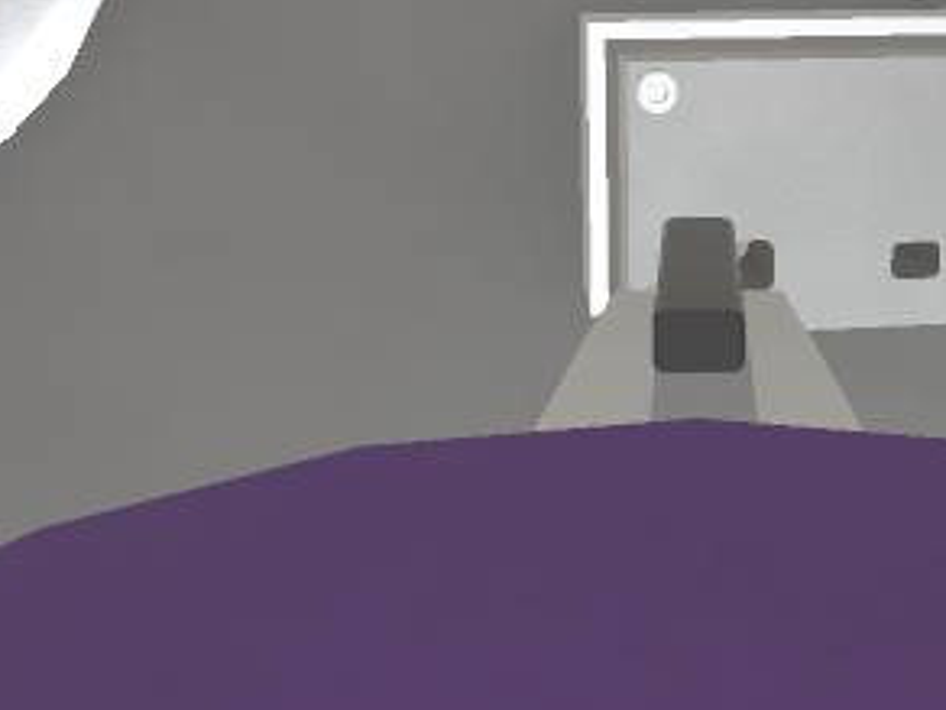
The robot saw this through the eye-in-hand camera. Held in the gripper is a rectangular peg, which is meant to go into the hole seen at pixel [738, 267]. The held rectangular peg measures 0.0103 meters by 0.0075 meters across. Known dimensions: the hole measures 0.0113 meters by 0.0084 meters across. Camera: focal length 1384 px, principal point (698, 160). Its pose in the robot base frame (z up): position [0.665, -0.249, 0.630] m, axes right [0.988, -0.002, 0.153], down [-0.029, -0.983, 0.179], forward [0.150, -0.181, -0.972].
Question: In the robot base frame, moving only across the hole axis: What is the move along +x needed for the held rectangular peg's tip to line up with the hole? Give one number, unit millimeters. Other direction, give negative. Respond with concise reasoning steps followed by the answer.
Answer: Move right ≈ 8.2 mm, along [1.00, 0.00, 0.00]
Move toward the bottom of the picture ≈ 7.4 mm, along [0.00, -1.00, 0.00]
x: 8.2 × 1.0 + 7.4 × 0.0 = 8.2 mm
Final answer: +8.2

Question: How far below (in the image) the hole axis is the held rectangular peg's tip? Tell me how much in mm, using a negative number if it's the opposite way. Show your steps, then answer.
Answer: Tip at (698, 242), hole at (738, 267)
Gap along the axis ≈ 12.7 mm
Pushed straight in, it lands at (685, 222)
Its miss has a component of 46.8 px toward the top of the picture
Scale that way ≈ 6.32 px/mm
Offset = 46.8 / 6.32 = 7.4 mm
Final answer: -7.4

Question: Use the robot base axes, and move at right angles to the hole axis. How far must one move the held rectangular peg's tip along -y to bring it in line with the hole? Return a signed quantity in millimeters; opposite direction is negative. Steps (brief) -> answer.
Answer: Move right ≈ 8.2 mm, along [1.00, 0.00, 0.00]
Move toward the bottom of the picture ≈ 7.4 mm, along [0.00, -1.00, 0.00]
y: 8.2 × 0.0 + 7.4 × -1.0 = -7.4 mm
Final answer: +7.4

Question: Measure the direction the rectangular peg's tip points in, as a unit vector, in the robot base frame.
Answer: [0.15, 0.00, -0.99]

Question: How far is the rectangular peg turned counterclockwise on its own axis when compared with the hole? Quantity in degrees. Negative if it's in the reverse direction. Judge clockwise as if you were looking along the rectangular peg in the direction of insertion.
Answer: 0

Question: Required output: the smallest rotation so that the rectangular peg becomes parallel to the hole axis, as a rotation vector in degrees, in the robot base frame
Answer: [0, 9, 0]

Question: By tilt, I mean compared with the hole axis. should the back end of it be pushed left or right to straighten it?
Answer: right

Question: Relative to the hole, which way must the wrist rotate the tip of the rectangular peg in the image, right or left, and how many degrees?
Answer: Left, 9 degrees

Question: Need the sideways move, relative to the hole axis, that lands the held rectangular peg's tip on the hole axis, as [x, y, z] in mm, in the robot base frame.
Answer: [8.2, -7.4, 0.0]

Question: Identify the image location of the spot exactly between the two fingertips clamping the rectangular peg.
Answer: (698, 324)

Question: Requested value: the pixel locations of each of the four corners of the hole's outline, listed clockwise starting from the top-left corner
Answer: (702, 242), (774, 239), (774, 292), (702, 295)

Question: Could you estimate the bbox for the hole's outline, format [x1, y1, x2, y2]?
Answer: [702, 239, 774, 295]

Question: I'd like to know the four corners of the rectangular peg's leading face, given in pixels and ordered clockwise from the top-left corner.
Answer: (665, 220), (731, 220), (731, 264), (665, 264)

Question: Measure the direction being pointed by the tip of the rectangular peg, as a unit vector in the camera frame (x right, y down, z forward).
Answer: [0.00, -0.19, 0.98]

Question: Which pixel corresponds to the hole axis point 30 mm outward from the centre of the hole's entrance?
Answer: (779, 324)

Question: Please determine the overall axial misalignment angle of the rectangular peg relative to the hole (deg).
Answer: 9°
